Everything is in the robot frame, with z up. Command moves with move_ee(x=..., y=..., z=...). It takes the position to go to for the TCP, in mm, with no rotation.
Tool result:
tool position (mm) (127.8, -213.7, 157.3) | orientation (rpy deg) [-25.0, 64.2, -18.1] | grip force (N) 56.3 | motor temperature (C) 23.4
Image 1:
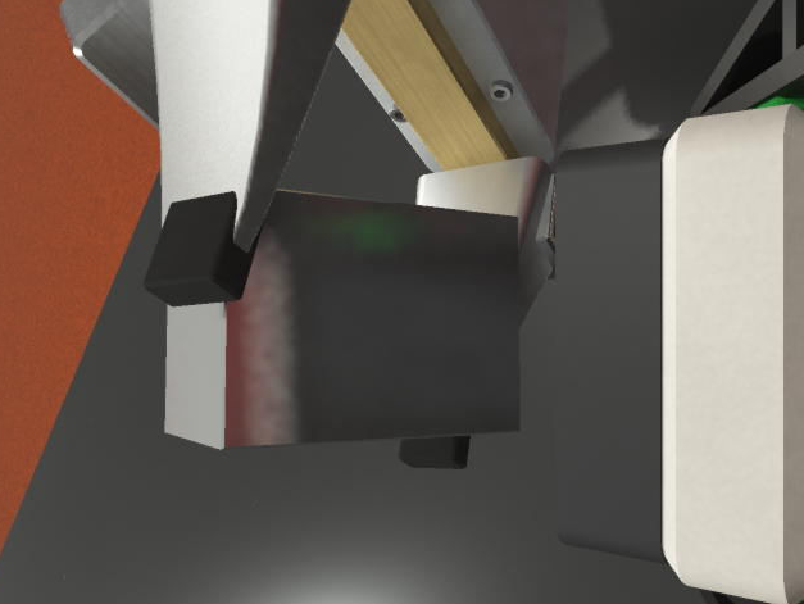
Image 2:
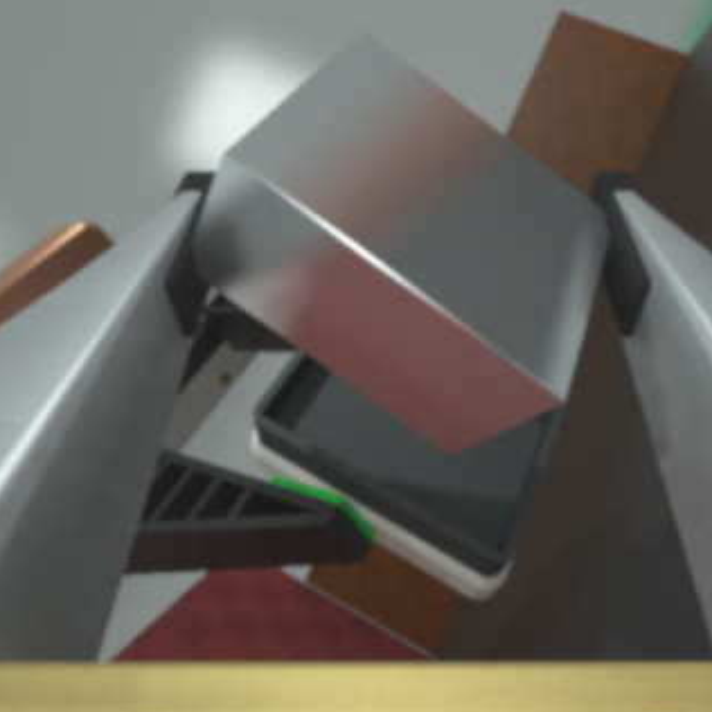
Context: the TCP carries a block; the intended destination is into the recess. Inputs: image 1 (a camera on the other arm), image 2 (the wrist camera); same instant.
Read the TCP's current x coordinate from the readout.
127.8
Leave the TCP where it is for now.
move_ee(x=127.8, y=-213.7, z=157.3)
